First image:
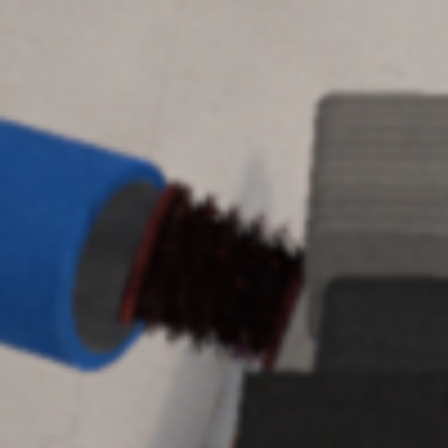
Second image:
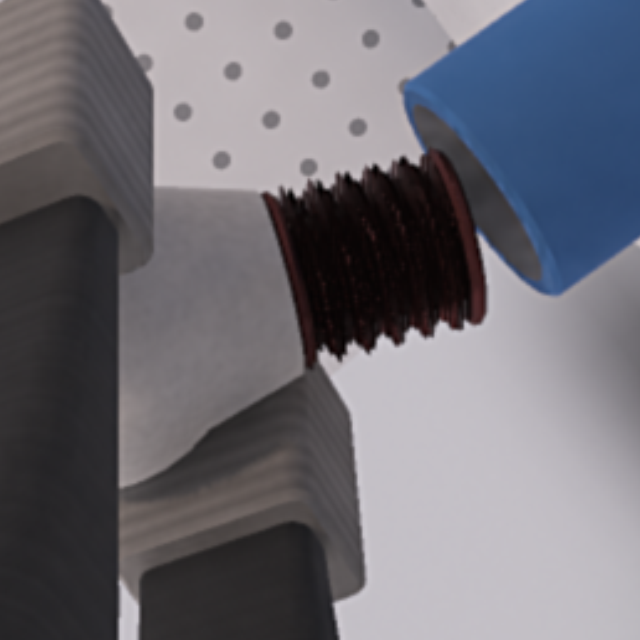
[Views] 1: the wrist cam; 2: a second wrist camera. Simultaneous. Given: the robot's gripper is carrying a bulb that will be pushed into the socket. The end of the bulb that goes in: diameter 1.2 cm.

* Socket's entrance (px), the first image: [122, 267]
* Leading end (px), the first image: [144, 251]
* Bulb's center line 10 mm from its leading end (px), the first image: [272, 299]
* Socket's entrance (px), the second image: [476, 193]
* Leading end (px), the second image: [461, 235]
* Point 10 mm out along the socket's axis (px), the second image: [347, 284]
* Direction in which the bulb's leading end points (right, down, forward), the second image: [0.97, -0.24, 0.06]
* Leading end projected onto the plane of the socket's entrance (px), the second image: [488, 216]
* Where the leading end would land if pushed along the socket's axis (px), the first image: [120, 244]

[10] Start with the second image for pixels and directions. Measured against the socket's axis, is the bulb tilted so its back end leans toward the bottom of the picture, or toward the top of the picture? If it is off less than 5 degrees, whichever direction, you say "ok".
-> Up

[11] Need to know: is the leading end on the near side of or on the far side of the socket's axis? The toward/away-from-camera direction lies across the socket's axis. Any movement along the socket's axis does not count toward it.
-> Far side

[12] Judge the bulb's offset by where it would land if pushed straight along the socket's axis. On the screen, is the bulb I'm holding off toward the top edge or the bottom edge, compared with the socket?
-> bottom
